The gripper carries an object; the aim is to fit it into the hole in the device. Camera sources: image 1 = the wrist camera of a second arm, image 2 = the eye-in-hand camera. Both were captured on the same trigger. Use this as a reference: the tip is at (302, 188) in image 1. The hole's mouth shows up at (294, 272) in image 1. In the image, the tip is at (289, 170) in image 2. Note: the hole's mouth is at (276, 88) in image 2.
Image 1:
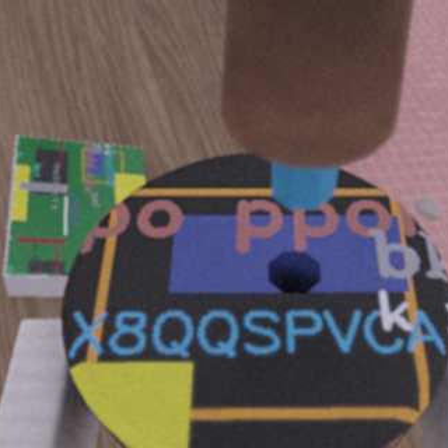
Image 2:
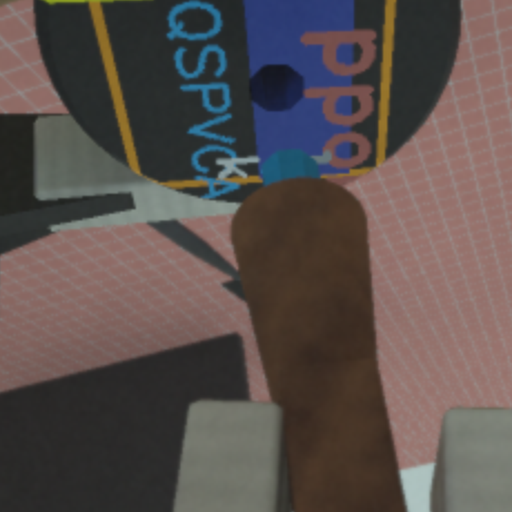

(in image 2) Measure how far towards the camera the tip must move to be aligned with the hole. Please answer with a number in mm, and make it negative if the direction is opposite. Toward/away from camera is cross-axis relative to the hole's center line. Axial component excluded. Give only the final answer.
0

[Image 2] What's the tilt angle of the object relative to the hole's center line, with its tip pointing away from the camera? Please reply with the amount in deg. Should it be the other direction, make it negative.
0
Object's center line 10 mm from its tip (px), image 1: (311, 85)
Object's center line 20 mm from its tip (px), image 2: (316, 333)
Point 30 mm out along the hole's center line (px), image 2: (312, 312)
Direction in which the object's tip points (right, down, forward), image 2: [-0.18, -0.84, 0.51]
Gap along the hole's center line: 12 mm
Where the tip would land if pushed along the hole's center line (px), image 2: (276, 88)
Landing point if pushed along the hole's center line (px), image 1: (294, 272)
